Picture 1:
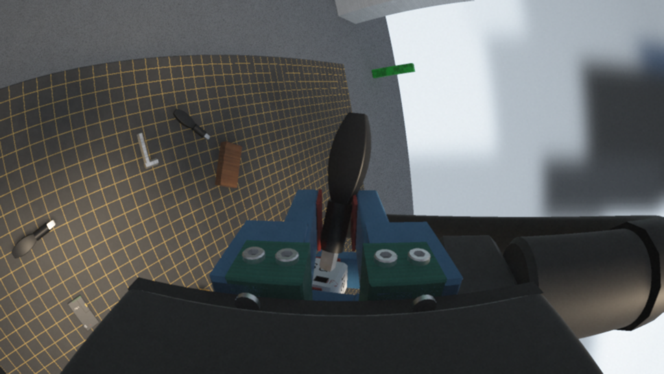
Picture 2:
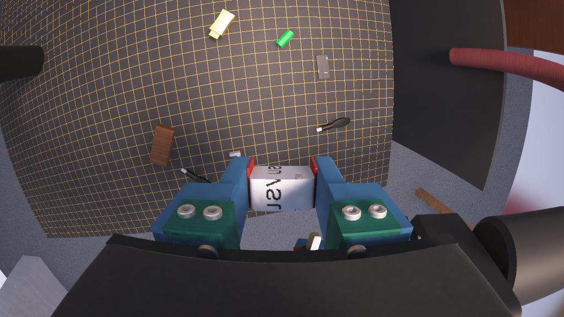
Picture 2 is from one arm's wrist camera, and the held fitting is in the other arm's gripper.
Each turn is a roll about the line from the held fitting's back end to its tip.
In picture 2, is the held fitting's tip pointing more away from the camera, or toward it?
toward
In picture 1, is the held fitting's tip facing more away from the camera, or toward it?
away
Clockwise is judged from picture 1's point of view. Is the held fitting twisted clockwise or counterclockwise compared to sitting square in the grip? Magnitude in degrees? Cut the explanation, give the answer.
clockwise, 27°
